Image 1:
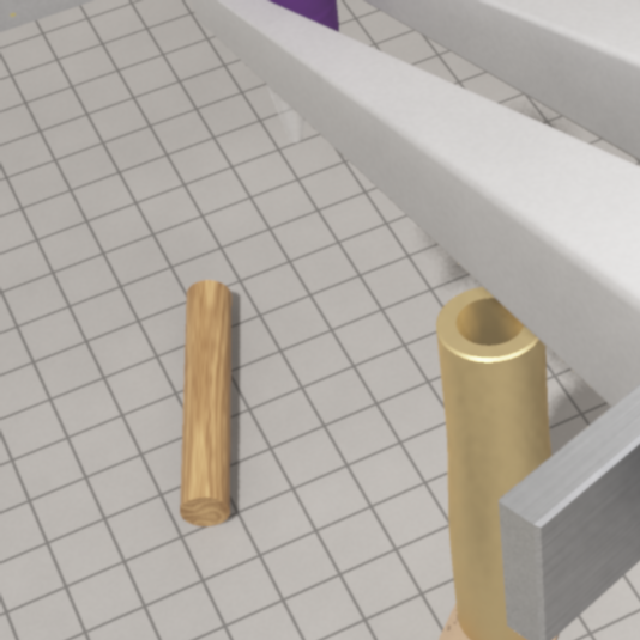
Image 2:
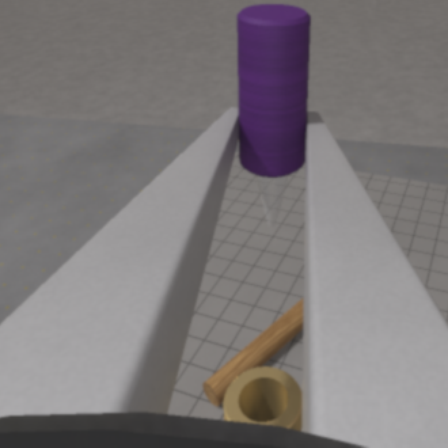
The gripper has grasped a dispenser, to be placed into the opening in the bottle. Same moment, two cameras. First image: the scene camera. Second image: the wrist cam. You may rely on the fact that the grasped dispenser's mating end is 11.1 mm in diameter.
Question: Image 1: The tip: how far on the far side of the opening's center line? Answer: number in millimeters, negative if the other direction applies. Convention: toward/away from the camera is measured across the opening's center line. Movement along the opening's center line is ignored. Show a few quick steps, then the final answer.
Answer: Image 1: tip at [295, 138], opening at [490, 321]
Image 2: tip at [271, 224], opening at [263, 398]
Let g be the gap along the axis, d the offset away from image 1's camera, and s the offset to the right in image 1
s ≈ -28.8 mm
In image 1 it looks 33.3 mm out along the axis: 0.72 g + 0.69 d + 0.05 s = 33.3
In image 2 it looks 2.2 mm across the axis (right is positive): 0.7 d + 0.72 s = 2.2
Solving: g = 16.8 mm, d = 32.8 mm
Final answer: 32.8
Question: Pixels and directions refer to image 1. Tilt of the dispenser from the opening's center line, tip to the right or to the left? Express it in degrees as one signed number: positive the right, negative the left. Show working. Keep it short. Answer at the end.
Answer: Tip at [295, 138]
10 mm back along its center line: [289, 91]
If it were straight, that would be at [288, 91]
The difference has a component of 1.5 px to the right
At about 6.05 px/mm, that's 1.5 / 6.05 = 0.2 mm
Its back end leans asin(0.2 / 10) = 1° that way, so its tip points to the left
Final answer: -1
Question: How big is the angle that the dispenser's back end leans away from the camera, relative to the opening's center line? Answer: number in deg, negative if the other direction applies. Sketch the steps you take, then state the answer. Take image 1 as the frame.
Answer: If it were straight, the dispenser would be seen about 53° from end-on
It's seen about 51° from end-on
Its back end leans 53 - 51 = 2° nearer to the camera, so its tip points further from the camera
Final answer: -2
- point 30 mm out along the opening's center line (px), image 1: [480, 181]
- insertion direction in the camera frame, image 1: [0.01, 0.68, 0.74]
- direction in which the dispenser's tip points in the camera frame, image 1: [-0.02, 0.66, 0.75]
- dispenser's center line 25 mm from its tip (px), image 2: [272, 150]
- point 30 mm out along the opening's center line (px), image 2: [263, 294]
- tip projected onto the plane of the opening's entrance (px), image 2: [271, 270]
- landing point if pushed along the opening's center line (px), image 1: [308, 214]
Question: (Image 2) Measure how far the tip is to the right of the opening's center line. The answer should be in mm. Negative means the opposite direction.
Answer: 1.8
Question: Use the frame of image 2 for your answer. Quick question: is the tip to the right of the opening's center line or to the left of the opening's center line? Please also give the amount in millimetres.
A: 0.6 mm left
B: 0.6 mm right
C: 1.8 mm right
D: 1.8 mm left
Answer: C
